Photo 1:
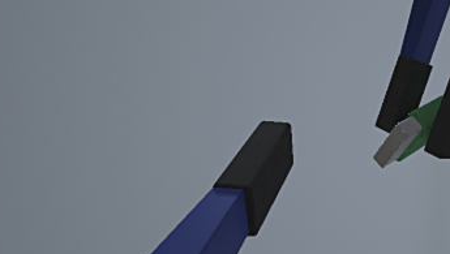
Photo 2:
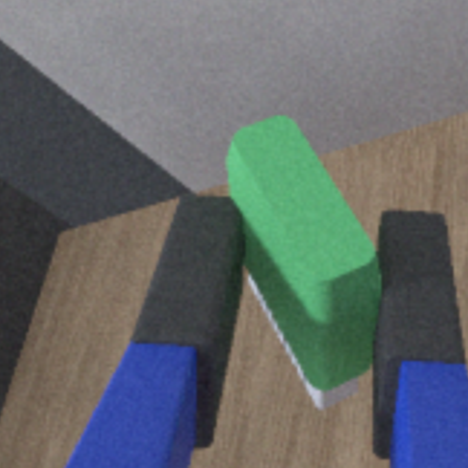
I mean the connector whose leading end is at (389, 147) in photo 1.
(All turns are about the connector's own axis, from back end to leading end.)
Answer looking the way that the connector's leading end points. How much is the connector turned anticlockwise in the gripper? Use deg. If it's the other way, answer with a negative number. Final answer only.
31
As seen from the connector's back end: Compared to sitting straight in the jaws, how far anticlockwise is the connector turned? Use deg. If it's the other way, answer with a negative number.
31
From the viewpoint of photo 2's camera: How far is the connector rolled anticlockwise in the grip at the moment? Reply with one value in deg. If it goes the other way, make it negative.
31
